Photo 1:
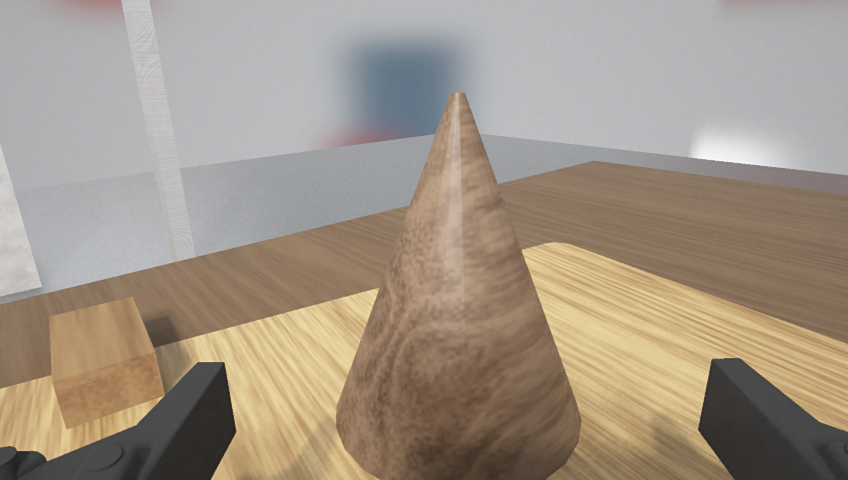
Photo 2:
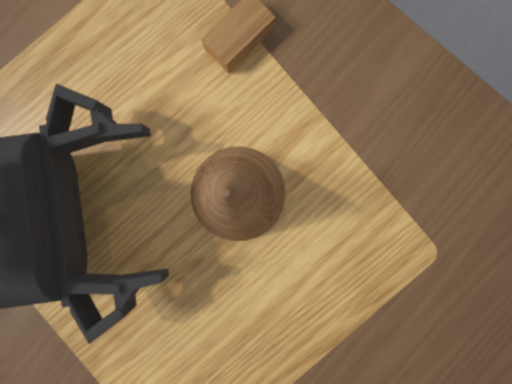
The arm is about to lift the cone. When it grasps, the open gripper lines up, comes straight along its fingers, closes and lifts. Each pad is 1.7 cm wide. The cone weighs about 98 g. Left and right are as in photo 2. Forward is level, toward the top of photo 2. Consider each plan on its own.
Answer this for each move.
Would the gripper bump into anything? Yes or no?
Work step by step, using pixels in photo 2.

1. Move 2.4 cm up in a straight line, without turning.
Path of the gripper's tip: (155, 202) to (142, 203)
Height above the table: 4.2 cm to 6.6 cm
Nothing is in the way.
Answer: No

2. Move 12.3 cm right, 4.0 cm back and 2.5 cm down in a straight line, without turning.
Path of the gripper's tip: (155, 202) to (327, 253)
Height above the table: 4.2 cm to 1.7 cm
After 4.9 cm, a finger hits the cone at (217, 158).
Answer: Yes

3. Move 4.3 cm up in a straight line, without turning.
Path of the gripper's tip: (155, 202) to (128, 204)
Height above the table: 4.2 cm to 8.5 cm
Nothing is in the way.
Answer: No
